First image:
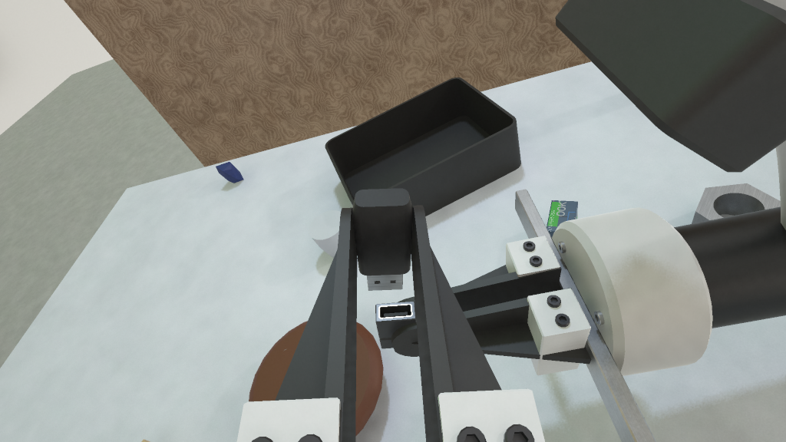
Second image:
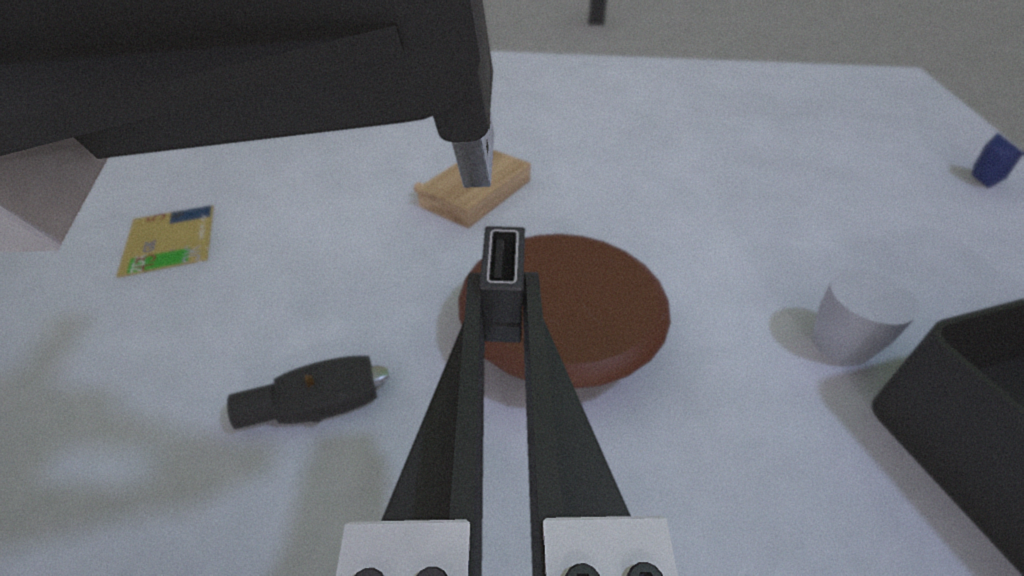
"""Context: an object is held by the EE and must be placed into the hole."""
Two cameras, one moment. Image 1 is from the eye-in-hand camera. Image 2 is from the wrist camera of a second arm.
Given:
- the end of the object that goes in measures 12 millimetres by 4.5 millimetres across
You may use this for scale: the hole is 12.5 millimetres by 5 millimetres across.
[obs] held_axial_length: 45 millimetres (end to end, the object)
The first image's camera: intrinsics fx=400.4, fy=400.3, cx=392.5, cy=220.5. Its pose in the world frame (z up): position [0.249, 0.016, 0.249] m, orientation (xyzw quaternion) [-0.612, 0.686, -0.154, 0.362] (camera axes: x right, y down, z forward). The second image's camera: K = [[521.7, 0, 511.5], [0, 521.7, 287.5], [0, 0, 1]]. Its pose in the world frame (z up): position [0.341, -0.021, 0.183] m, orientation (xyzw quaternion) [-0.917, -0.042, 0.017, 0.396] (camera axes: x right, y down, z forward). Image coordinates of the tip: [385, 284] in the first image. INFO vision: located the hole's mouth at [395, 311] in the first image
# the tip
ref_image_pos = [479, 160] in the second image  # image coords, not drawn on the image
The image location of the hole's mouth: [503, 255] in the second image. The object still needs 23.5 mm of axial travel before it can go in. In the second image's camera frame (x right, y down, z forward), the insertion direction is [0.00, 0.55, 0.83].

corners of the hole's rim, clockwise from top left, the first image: [379, 307], [410, 304], [411, 315], [379, 317]
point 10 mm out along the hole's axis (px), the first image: [393, 297]
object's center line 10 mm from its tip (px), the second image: [469, 113]
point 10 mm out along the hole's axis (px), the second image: [502, 223]
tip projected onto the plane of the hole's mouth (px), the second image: [485, 247]
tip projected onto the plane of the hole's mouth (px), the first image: [390, 319]
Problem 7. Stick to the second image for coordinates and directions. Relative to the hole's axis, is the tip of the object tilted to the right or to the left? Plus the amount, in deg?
right, 6°
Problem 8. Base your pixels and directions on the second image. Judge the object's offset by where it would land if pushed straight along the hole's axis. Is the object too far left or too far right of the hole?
left
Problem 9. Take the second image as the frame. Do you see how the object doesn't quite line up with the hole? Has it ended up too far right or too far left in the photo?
It's ended up too far left.
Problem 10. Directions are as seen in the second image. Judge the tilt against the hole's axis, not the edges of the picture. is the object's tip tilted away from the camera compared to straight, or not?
yes
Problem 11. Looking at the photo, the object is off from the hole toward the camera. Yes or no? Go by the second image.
No
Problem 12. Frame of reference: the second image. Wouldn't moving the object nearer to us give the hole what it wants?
Yes
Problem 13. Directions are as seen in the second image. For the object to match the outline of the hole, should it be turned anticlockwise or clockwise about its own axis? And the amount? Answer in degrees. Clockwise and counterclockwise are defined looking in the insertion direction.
0°
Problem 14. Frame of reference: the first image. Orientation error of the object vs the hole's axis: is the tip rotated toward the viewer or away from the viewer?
away
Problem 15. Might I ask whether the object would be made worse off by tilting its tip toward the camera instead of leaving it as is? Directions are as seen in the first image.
No
